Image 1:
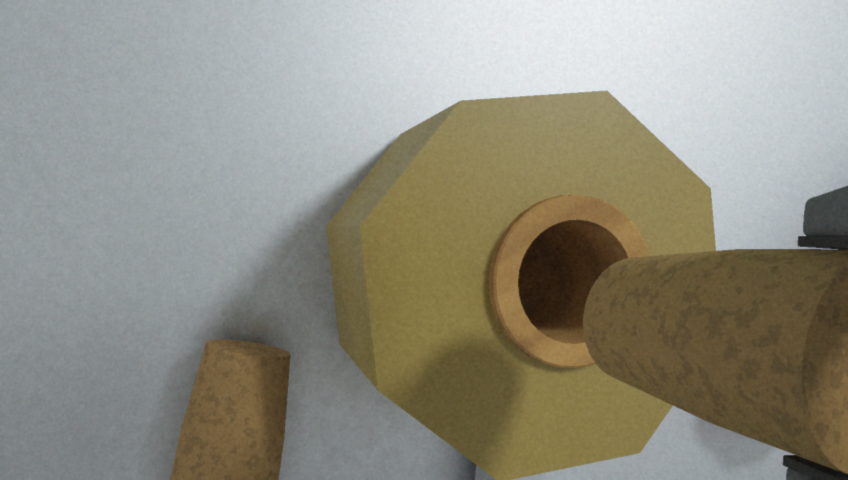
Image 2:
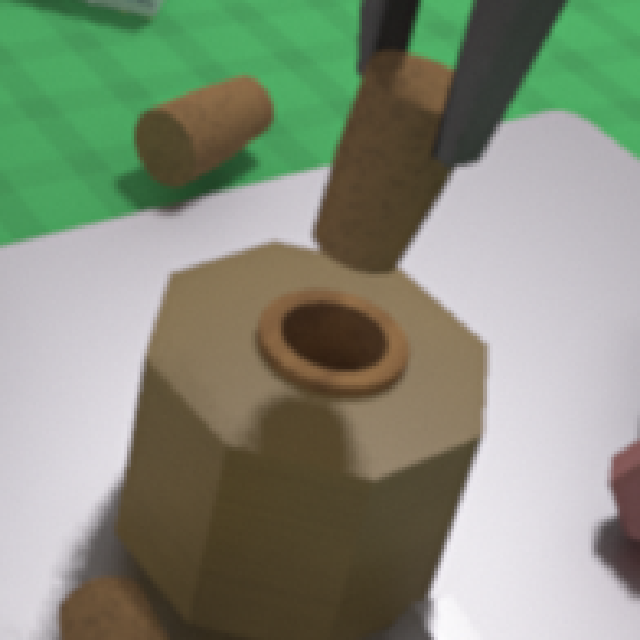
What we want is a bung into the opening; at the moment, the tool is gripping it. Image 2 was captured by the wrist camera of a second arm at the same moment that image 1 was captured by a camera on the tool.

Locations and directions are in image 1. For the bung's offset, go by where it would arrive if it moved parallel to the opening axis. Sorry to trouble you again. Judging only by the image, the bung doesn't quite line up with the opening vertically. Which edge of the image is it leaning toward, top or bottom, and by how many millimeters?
Bottom, 3.7 mm
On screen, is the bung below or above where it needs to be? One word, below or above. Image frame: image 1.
below
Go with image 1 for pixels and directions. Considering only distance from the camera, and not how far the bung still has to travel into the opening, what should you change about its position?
Move it farther from the camera
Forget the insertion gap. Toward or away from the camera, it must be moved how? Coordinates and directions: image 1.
Away from the camera
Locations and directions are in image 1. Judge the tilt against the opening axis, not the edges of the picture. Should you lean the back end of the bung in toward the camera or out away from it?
toward
